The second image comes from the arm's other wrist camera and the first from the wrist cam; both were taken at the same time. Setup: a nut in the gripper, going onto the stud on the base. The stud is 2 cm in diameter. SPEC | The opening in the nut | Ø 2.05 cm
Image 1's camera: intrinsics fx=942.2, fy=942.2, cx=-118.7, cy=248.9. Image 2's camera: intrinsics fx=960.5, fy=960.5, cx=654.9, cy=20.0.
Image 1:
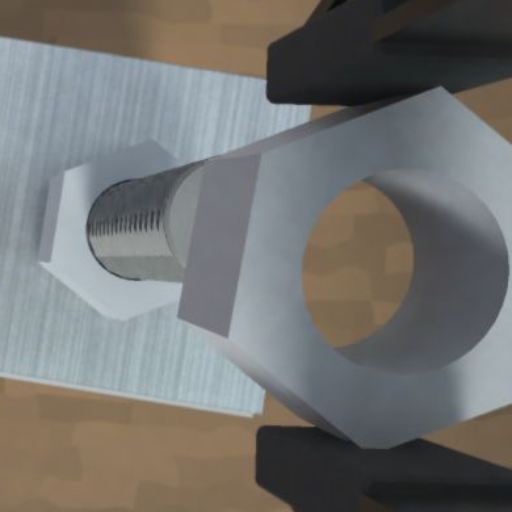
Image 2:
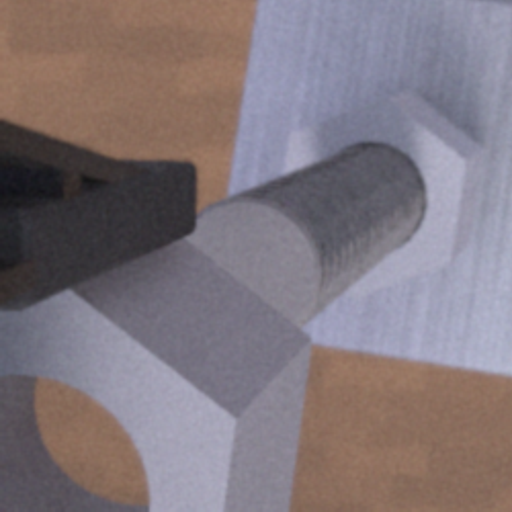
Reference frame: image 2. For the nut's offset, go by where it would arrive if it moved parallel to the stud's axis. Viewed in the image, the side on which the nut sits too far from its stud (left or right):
Right

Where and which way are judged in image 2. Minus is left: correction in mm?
-1.3 mm

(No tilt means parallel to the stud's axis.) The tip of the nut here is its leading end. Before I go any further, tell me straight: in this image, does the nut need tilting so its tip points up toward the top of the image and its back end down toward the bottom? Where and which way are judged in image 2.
No

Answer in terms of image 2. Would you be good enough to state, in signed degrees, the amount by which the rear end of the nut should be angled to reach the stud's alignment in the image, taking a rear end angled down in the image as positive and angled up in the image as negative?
-3°

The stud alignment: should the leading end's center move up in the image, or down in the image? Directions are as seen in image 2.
Up

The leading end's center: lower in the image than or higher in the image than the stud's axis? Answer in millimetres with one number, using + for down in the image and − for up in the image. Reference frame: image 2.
5.6
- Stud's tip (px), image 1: (232, 220)
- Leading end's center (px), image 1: (325, 261)
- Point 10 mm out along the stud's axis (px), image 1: (259, 218)
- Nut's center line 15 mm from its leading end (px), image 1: (394, 271)
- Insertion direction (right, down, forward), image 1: [0.01, 0.00, 1.00]
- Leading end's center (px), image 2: (138, 403)
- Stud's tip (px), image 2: (243, 274)
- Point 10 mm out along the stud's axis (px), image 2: (205, 297)
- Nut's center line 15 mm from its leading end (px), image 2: (39, 486)
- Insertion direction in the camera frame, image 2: [0.01, 0.00, 1.00]
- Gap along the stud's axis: 26.4 mm
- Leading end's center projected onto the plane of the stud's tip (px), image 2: (253, 319)
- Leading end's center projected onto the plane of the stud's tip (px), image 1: (240, 259)
